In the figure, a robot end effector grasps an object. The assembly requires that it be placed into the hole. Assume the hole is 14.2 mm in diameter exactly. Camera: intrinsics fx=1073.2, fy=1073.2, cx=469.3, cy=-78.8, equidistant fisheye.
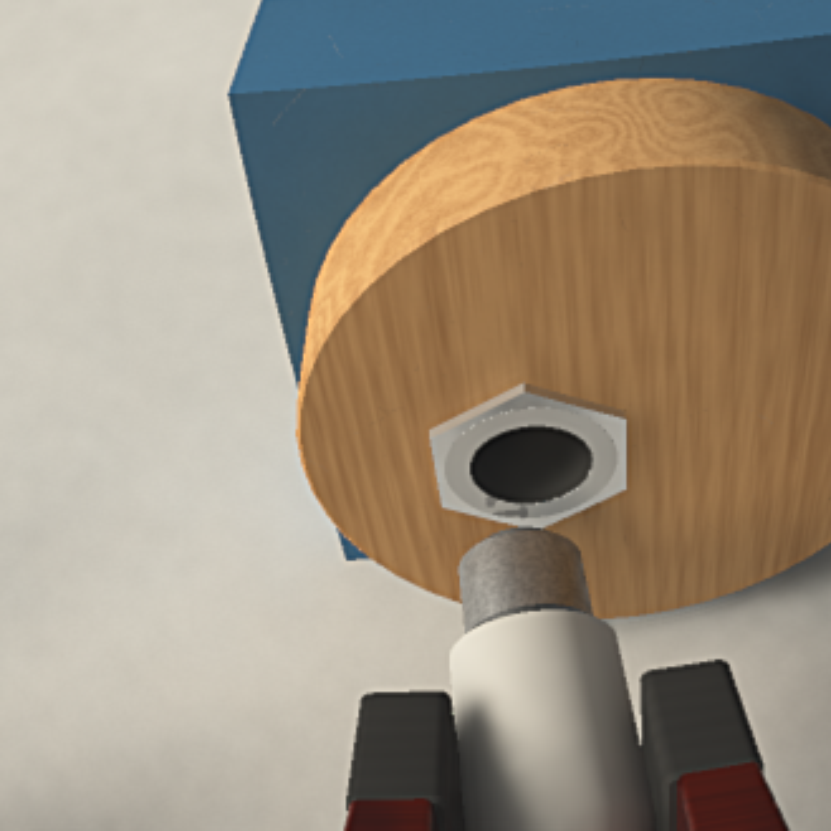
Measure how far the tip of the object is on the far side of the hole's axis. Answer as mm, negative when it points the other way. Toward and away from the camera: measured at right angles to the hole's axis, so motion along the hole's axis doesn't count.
5
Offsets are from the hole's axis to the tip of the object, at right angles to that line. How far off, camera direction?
5 mm too far from the camera.
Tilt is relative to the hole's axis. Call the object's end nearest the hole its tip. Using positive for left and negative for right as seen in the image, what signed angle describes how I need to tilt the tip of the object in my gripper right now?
-3°
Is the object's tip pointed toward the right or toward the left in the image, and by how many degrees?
Toward the left, 3°
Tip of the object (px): (518, 551)
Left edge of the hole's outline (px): (469, 471)
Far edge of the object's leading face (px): (520, 574)
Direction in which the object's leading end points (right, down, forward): [-0.08, -0.35, 0.93]
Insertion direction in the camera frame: [-0.03, -0.34, 0.94]
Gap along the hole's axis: 9 mm
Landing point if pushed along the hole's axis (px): (513, 494)
